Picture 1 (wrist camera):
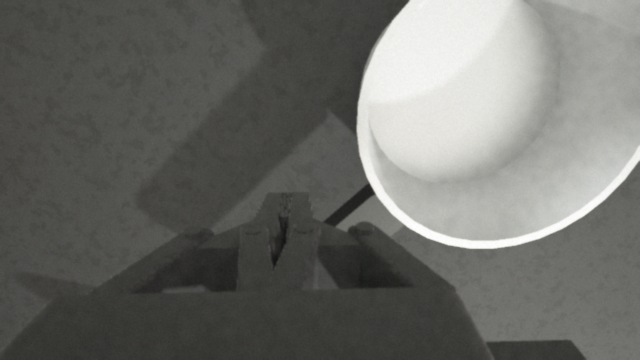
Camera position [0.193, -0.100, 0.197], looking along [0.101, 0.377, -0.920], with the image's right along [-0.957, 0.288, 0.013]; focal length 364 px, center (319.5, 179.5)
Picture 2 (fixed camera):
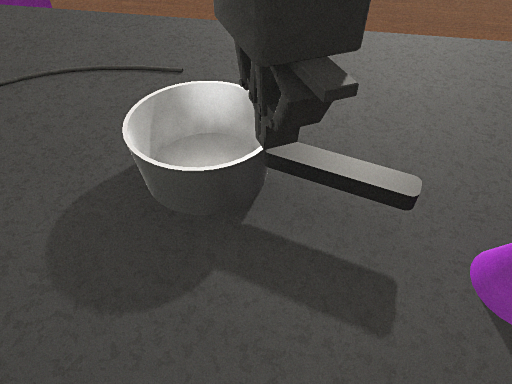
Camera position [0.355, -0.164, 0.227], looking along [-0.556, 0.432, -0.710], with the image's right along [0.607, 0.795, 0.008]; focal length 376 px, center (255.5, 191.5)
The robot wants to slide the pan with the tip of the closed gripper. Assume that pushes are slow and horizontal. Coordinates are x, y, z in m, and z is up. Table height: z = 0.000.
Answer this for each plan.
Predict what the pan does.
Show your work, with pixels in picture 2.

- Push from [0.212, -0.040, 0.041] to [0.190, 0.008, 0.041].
Center of mass: [213, 154]
Path: [271, 187] to [301, 146]
Looking along the push, its line passes 0.070 m right of the center of mass.
Pushing on the right turns it counterclockwise.
Answer: It slides, and turns counterclockwise by about 25° (seen from above).
